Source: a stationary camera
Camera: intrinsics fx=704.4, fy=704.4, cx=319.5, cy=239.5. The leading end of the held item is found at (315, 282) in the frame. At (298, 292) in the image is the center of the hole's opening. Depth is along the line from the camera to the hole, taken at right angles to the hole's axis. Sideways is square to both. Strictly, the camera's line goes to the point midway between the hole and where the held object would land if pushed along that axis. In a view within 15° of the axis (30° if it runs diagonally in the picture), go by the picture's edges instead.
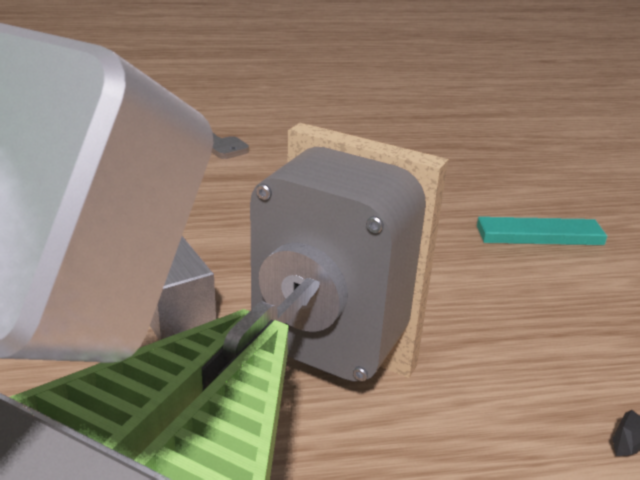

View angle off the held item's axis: 43 deg
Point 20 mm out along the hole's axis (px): (264, 326)
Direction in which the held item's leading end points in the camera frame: [0.47, -0.44, 0.76]
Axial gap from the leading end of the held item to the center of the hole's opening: 1.8 mm
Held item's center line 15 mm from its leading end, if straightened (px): (290, 308)
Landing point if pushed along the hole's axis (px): (318, 279)
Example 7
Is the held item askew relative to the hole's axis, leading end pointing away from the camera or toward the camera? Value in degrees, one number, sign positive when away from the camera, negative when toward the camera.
0
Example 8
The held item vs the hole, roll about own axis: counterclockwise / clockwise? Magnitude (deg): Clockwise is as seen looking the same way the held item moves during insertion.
0 deg
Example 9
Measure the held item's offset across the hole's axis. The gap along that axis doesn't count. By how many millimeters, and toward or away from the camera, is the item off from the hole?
9.7 mm toward the camera.
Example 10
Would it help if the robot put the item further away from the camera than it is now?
Yes
